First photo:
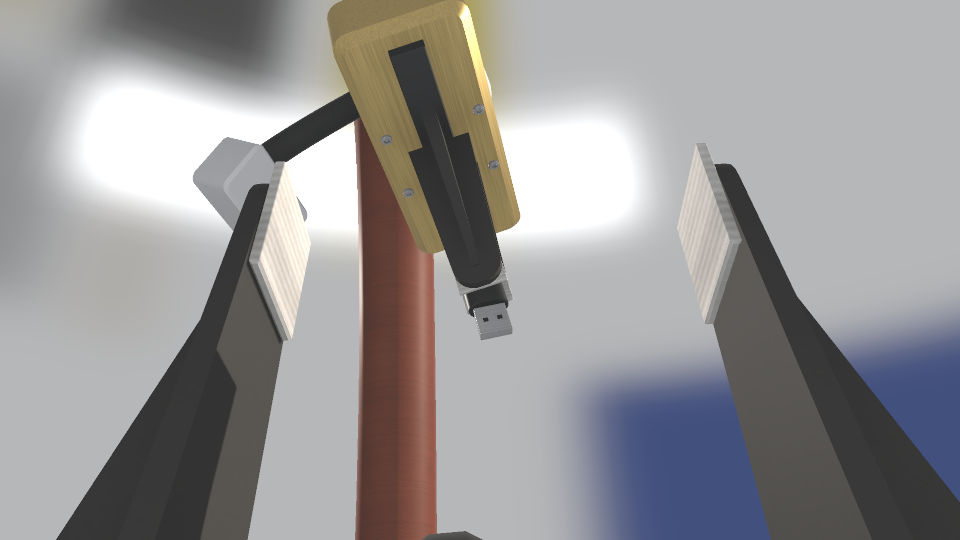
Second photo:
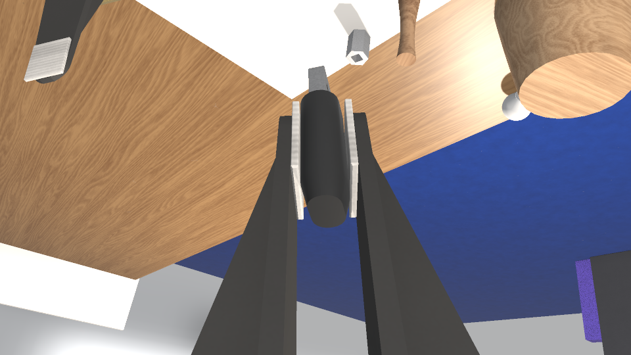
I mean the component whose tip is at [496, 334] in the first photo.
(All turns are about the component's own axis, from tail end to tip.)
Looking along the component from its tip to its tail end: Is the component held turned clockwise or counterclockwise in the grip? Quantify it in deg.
clockwise, 10°
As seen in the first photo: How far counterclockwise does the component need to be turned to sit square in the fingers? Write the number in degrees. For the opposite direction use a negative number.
10
